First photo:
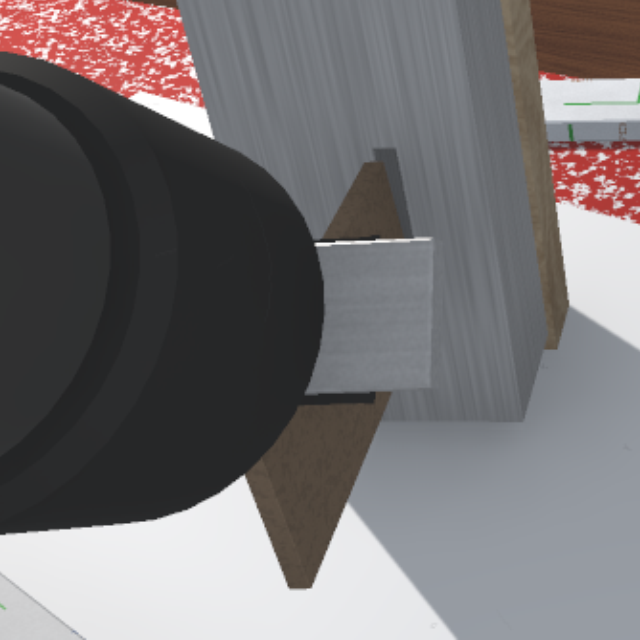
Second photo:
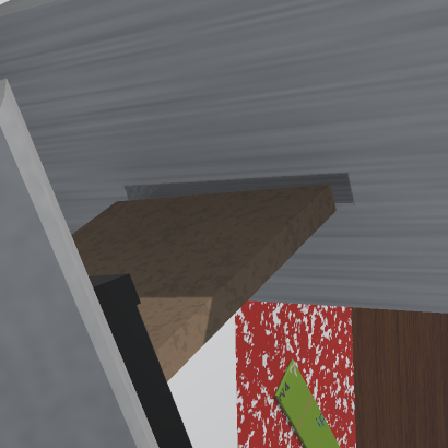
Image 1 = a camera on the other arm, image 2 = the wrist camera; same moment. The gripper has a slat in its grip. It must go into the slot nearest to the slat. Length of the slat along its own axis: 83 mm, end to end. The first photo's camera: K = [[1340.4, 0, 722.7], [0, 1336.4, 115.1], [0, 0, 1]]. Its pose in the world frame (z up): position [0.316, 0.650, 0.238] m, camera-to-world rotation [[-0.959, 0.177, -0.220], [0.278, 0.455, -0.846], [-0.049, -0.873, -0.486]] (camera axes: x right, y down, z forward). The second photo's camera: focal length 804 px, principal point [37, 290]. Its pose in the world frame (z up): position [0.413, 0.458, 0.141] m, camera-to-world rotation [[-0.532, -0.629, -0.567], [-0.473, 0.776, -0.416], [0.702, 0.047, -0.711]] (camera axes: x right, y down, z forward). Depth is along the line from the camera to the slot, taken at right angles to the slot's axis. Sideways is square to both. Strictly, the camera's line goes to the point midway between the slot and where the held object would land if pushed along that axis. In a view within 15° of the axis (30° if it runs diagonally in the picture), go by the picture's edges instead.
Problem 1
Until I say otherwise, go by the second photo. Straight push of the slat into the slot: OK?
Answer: No. Roll the slat 3 degrees clockwise, as seen from its tail end. Then push it straight in.
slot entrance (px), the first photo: [400, 230]
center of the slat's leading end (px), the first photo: [395, 239]
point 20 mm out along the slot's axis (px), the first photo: [376, 279]
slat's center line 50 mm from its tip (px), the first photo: [327, 384]
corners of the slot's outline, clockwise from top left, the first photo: [373, 149], [395, 149], [425, 306], [405, 306]
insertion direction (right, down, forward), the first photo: [0.06, -0.49, 0.87]
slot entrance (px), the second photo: [225, 194]
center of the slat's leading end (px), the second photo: [214, 204]
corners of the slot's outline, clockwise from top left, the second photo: [123, 187], [346, 174], [352, 203], [130, 210]
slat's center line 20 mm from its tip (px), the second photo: [149, 259]
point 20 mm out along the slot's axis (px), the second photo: [166, 249]
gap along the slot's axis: 4 mm
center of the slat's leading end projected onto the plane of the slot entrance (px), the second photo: [225, 194]
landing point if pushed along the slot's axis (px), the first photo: [400, 230]

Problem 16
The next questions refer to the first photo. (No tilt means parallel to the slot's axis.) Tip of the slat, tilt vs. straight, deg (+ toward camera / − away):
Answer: 2°

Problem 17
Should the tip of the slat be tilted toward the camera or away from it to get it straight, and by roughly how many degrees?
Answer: Away from the camera, 2°
